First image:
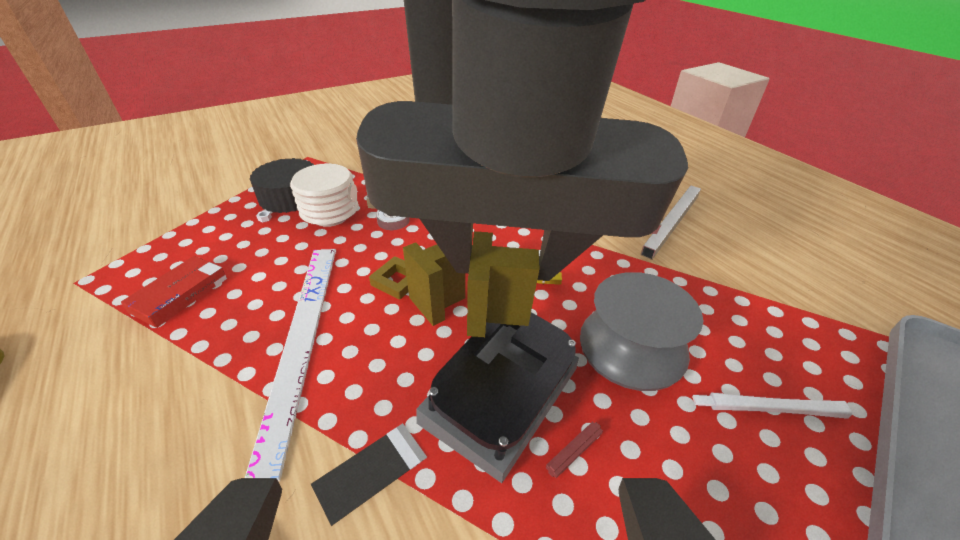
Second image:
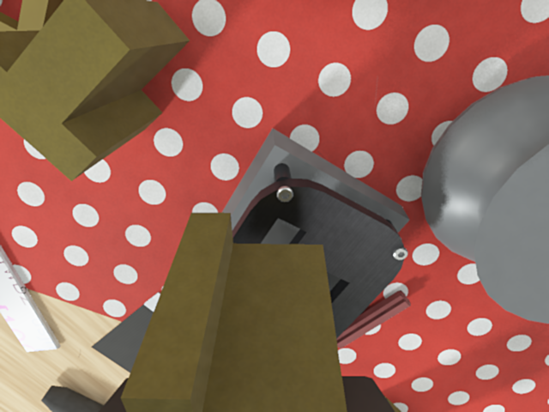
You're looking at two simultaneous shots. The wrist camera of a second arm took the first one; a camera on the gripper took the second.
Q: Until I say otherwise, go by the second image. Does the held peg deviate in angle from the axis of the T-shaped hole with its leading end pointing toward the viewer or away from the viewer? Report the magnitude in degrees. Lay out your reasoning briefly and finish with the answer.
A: If it were straight, the held peg would be seen about 39° from end-on
It's seen about 43° from end-on
Its rear end leans 43 - 39 = 4° away from the viewer, so its leading end points toward the viewer
=> Toward, 4°
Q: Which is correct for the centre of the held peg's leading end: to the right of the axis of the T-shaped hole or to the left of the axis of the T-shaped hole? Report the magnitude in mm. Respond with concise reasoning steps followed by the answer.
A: Leading end at [259, 263], T-shaped hole at [295, 278]
Gap along the axis ≈ 11.1 mm
Pushed straight in, it lands at [259, 239]
Its miss has a component of 32.9 px to the left
Scale that way ≈ 3.3 px/mm
Offset = 32.9 / 3.3 = 10.0 mm
=> Left, 10.0 mm
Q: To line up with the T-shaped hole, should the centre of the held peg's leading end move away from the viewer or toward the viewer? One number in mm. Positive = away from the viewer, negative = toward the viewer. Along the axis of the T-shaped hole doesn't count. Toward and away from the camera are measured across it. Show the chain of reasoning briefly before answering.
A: The second image: leading end at [259, 263], T-shaped hole at [295, 278]
The first image: leading end at [499, 313], T-shaped hole at [515, 350]
Let g be the gap along the axis, d the offset away from the second image's camera, and s the offset to the right in the second image
s ≈ -9.9 mm
In the second image it looks -5.1 mm out along the axis: 0.66 g + 0.75 d + 0.05 s = -5.1
In the first image it looks 17.0 mm out along the axis: 0.6 g - 0.78 d + 0.21 s = 17.0
Solving: g = 11.1 mm, d = -15.9 mm
=> 15.9
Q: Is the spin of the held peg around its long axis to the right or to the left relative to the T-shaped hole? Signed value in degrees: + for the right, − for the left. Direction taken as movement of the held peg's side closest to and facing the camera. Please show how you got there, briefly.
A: Across its leading end, its midline runs from [199, 262] to [321, 264]
Matched to the T-shaped hole, that would run from [204, 238] to [310, 286]
So it's rolled about 31° to the left
=> -31
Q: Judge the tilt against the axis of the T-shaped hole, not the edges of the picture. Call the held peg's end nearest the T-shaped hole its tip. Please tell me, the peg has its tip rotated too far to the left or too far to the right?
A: Too far to the right.
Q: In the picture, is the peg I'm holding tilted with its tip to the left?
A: No
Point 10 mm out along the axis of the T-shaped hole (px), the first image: [518, 339]
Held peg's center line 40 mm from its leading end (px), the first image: [504, 263]
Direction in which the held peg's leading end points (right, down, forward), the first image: [-0.03, 0.67, 0.74]
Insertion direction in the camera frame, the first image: [-0.10, 0.71, 0.70]
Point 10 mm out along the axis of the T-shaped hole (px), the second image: [299, 301]
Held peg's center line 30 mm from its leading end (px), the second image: [251, 368]
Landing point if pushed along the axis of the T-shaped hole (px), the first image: [496, 326]
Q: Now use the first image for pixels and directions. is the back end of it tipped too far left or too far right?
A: left
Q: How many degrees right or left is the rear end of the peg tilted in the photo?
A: 3° left.
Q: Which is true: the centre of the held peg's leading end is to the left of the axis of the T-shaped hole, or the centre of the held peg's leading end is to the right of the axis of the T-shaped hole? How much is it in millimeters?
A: Left, 13.1 mm
